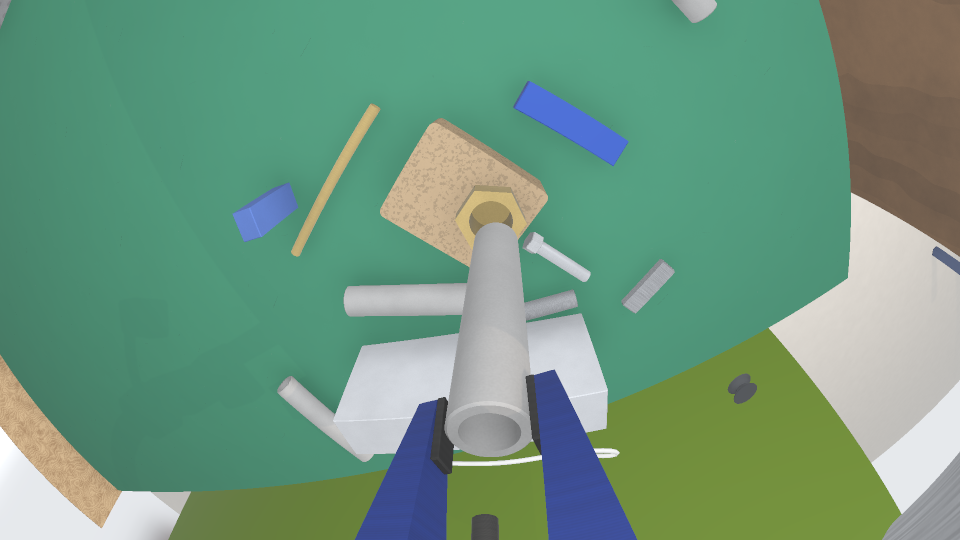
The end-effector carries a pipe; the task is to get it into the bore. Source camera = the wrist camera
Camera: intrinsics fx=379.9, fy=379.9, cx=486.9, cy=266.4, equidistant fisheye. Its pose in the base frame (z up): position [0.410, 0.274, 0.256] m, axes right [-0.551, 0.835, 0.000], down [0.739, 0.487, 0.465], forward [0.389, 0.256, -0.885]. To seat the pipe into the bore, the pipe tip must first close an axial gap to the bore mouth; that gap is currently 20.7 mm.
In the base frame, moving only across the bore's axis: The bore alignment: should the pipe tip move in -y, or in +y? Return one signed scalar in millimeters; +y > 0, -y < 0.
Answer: -4.8
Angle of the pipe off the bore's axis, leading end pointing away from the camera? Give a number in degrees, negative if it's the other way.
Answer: 1
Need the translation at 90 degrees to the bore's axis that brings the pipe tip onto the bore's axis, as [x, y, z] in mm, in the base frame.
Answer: [-2.4, -4.8, 0.0]
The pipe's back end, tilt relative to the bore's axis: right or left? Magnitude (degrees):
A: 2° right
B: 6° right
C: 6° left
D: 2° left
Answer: D
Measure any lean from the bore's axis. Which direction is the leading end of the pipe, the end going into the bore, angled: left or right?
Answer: right
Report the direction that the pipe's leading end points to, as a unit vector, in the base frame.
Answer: [0.00, 0.04, -1.00]
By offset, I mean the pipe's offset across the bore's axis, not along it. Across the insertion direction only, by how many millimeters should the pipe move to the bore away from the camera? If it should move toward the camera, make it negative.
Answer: -4.8 mm
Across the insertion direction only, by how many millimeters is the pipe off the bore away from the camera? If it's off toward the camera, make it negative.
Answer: +4.8 mm
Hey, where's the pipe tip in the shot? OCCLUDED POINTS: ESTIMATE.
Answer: [496, 243]
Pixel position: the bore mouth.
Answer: [491, 221]
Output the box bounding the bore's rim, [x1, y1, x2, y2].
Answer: [469, 201, 512, 241]
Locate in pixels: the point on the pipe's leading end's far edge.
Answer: [496, 262]
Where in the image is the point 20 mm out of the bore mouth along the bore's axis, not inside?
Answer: [491, 234]
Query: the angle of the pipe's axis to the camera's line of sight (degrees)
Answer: 23°
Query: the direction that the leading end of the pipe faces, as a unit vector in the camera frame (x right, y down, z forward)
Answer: [0.03, -0.45, 0.89]
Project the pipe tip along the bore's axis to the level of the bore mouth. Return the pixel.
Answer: [495, 229]
